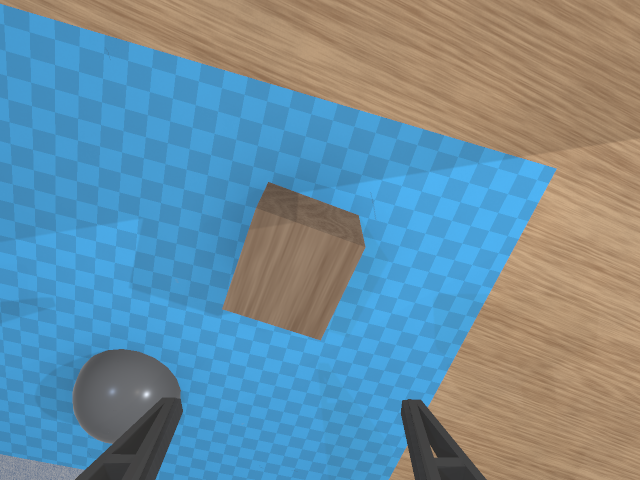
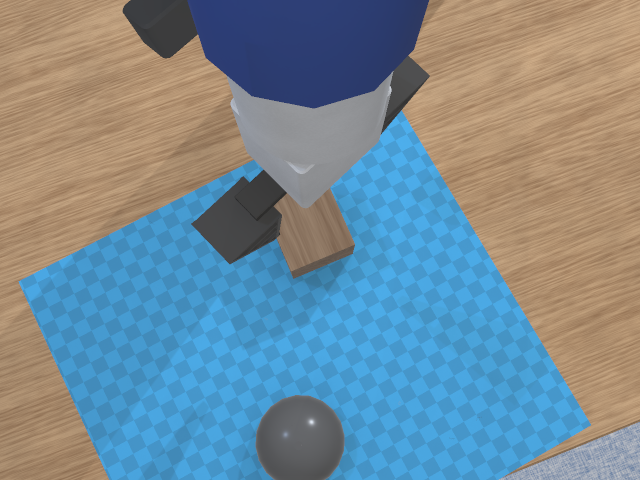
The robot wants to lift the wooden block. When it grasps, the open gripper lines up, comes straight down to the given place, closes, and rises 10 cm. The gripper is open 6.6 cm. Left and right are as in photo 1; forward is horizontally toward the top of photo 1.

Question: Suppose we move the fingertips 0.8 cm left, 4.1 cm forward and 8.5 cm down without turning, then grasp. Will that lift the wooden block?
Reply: No.

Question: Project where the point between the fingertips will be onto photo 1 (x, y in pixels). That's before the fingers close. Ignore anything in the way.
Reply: (285, 190)

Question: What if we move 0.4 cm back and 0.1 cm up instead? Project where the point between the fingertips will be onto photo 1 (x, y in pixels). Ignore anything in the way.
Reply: (291, 418)

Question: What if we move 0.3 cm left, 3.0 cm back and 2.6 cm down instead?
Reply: (291, 408)

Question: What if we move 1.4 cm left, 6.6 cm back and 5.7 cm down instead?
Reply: (275, 410)

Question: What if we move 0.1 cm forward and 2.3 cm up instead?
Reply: (283, 476)

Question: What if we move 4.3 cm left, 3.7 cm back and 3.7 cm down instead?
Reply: (200, 397)

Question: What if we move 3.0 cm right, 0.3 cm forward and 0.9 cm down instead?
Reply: (387, 374)
